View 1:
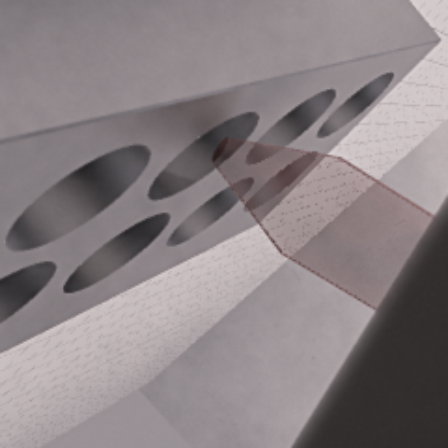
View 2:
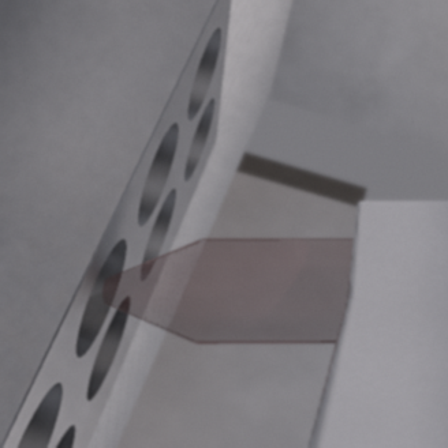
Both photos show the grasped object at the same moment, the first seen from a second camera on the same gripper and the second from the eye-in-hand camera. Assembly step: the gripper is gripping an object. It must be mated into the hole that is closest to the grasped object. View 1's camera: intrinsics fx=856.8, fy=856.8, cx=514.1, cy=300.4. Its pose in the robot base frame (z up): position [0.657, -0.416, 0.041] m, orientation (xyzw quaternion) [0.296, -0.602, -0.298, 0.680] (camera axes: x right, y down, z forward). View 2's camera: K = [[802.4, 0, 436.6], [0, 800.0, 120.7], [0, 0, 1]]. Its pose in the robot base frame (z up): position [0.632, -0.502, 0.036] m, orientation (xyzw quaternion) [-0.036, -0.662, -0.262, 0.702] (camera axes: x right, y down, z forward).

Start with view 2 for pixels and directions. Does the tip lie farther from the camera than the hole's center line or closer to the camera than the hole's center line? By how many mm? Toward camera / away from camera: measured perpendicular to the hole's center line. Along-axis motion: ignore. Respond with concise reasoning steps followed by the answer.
View 2: tip at (107, 290), hole at (102, 297)
View 1: tip at (219, 149), hole at (205, 156)
Let g be the gap along the axis, d the offset away from view 2's camera, and s the offset downward in view 2
s ≈ -1.3 mm
In view 2 it looks 0.4 mm out along the axis: 0.98 g + 0.19 d = 0.4
In view 1 it looks 2.4 mm across the axis (right is positive): -0.57 d - 0.82 s = 2.4
Solving: g = 0.9 mm, d = -2.3 mm
So: 2.3 mm closer
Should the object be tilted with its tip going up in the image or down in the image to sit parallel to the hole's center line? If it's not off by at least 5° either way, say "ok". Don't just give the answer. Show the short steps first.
Tip at (107, 290)
30 mm back along its center line: (279, 290)
If it were straight, that would be at (274, 335)
The difference has a component of 44.4 px up in the image
At about 5.84 px/mm, that's 44.4 / 5.84 = 7.6 mm
Its rear end leans asin(7.6 / 30) = 15° that way, so its tip points down in the image
So: up
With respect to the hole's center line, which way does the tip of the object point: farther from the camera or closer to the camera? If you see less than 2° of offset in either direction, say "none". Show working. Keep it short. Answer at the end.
If it were straight, the object would be seen about 79° from end-on
It's seen about 69° from end-on
Its rear end leans 79 - 69 = 10° closer to the camera, so its tip points farther from the camera
So: farther
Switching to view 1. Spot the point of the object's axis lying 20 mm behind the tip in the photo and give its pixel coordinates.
(331, 217)
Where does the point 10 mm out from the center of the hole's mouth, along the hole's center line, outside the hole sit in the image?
(247, 205)
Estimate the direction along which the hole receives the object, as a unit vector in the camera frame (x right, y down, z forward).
[-0.64, -0.76, -0.10]
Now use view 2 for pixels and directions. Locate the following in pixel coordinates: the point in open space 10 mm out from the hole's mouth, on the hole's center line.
(158, 312)
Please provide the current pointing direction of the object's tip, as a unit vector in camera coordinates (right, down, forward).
[-1.00, 0.00, -0.02]
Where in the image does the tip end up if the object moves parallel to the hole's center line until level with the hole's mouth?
(102, 289)
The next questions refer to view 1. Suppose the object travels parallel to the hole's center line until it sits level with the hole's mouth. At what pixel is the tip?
(216, 145)
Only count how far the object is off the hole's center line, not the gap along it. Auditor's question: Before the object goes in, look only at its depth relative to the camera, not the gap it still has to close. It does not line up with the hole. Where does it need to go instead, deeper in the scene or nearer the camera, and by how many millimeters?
Deeper in the scene, 1.3 mm
